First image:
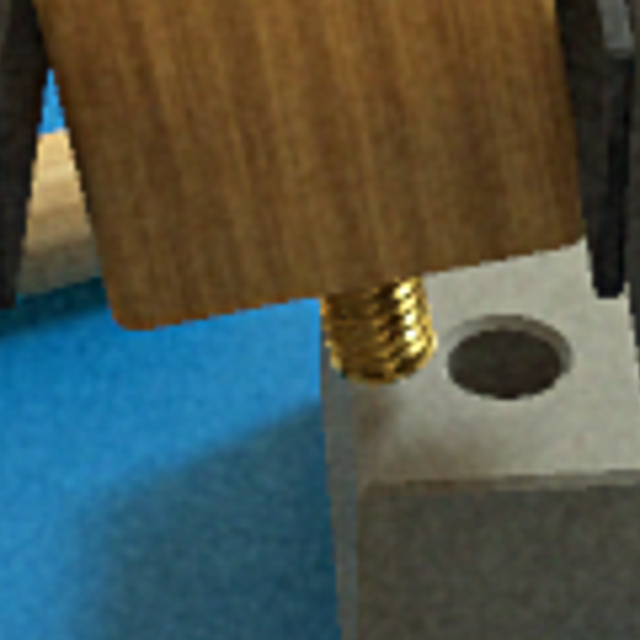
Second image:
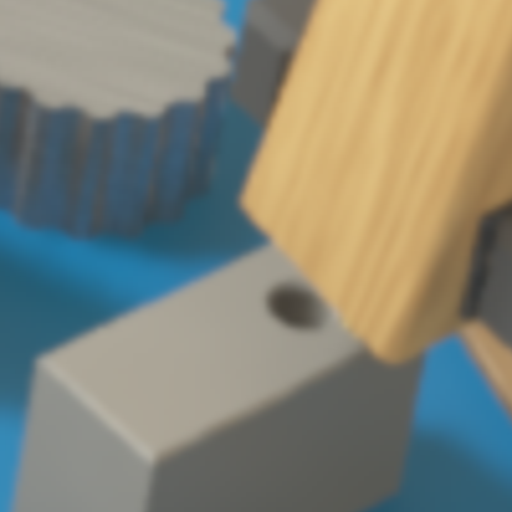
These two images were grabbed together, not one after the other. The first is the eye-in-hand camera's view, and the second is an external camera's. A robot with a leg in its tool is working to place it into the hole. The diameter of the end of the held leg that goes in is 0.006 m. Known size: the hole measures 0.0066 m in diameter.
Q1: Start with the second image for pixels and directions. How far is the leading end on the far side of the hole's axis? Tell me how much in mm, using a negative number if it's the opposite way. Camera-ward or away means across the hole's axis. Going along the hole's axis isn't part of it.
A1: -2.6
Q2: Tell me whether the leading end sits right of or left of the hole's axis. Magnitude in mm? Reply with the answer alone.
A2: right, 6.9 mm
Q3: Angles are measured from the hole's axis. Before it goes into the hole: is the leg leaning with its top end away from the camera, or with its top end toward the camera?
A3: toward
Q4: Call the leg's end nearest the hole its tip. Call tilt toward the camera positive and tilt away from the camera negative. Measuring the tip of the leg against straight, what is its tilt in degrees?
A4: -8°
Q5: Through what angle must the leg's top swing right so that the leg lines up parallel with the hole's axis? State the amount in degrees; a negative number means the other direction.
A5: -7
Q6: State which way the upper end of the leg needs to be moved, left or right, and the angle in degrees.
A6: Left, 7 degrees
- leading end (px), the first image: (384, 354)
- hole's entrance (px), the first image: (504, 355)
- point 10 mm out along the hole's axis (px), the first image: (508, 207)
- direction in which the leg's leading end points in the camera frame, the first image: [0.15, 0.90, 0.41]
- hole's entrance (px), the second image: (301, 304)
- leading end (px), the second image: (366, 318)
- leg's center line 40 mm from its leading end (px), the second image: (469, 62)
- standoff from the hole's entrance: 2.3 mm
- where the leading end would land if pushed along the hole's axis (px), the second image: (363, 335)
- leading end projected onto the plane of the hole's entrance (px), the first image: (384, 387)
